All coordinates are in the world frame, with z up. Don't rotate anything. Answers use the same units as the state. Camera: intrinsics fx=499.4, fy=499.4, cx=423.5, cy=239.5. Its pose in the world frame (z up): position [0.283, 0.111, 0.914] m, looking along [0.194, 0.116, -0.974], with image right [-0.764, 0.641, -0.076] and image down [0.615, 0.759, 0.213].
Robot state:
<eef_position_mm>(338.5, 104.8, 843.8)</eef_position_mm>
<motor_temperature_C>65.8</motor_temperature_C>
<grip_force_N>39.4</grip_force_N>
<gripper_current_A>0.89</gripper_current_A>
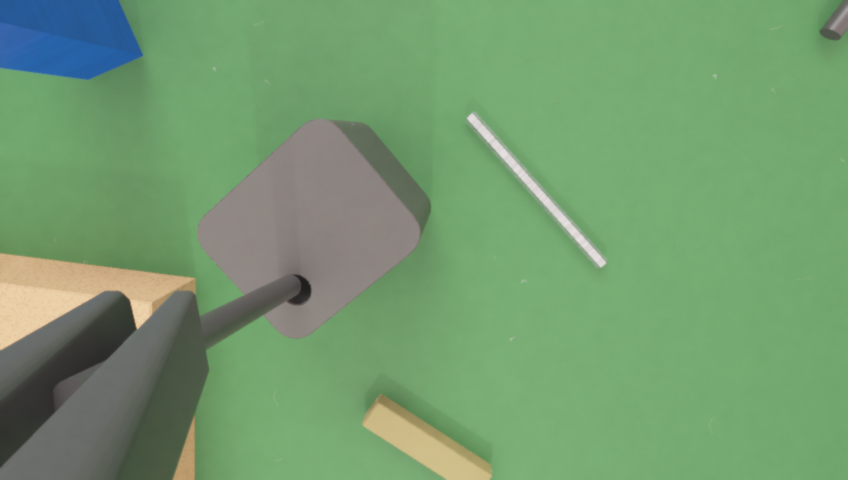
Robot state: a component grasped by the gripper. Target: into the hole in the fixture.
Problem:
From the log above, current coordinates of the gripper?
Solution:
(338.5, 104.8, 843.8)
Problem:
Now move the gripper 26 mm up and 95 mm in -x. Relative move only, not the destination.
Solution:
(-95.0, 0.0, 26.0)
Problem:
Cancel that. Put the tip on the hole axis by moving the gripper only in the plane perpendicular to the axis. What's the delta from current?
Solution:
(-0.2, 1.9, 0.0)
